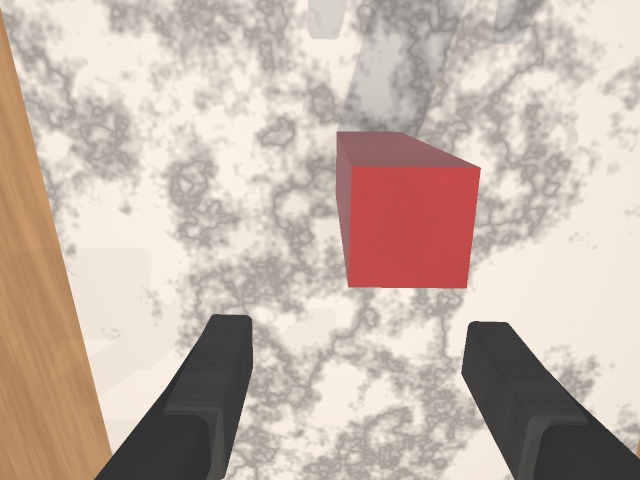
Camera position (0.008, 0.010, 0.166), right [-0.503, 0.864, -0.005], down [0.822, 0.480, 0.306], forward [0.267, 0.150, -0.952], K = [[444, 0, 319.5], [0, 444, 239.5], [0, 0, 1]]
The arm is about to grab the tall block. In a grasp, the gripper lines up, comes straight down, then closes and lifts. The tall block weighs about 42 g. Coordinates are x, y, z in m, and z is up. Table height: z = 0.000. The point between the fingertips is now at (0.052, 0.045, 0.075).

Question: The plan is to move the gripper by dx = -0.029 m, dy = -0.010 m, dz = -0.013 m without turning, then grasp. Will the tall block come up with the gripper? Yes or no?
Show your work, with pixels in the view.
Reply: Open fingertips: (279, 204) and (482, 210)
Their height above the table: 0.062 m
Way in: clear.
The fingers overlap it by 0.025 m from their tips.
Width at the pads: 0.023 m
Once gripped, the pads press on it head-on.
Weight: about 42 g
Center of mass: (382, 186), 0.002 m horizontally from the middle of where it's gripped
The pads can hold that.
Answer: Yes
